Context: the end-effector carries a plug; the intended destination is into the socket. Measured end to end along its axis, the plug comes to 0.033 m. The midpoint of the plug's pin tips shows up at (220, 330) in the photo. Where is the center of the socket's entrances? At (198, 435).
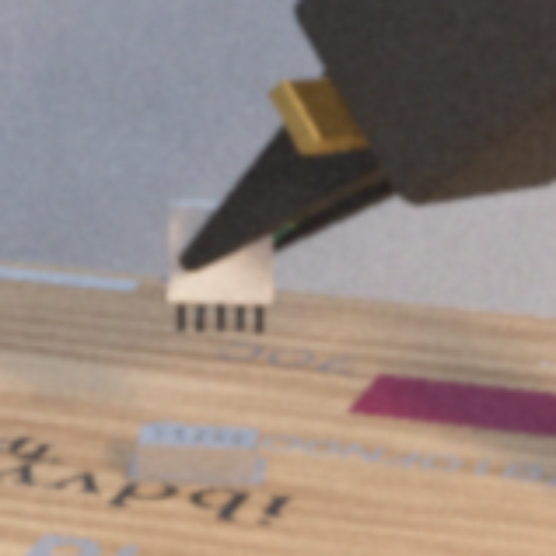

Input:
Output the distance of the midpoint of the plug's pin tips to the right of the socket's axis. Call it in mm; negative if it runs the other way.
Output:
5.0
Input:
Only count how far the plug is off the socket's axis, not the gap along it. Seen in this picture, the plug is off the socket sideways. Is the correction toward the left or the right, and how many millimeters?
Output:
Toward the left, 5.0 mm
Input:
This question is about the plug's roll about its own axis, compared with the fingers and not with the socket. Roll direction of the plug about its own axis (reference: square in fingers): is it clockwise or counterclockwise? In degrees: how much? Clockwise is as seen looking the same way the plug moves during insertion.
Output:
counterclockwise, 32 degrees
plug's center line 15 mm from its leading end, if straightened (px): (221, 274)
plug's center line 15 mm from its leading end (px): (221, 273)
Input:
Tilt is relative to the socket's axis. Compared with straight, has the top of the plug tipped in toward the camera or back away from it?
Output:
It has tipped 7 degrees back away from the camera.
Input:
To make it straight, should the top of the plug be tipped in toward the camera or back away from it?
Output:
It should be tipped 7 degrees in toward the camera.
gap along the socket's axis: 28.9 mm
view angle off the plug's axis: 81 degrees
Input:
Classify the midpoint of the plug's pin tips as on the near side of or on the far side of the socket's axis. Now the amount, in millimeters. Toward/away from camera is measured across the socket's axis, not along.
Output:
Unclear from this view: somewhere between 10.0 mm to the near side and 2.0 mm to the far side. I'd look again from closer, or from another side.
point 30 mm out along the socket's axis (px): (201, 325)
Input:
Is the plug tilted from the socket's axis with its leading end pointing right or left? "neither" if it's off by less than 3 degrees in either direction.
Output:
neither
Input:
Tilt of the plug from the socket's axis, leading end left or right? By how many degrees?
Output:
right, 1 degree
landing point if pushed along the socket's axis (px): (217, 435)
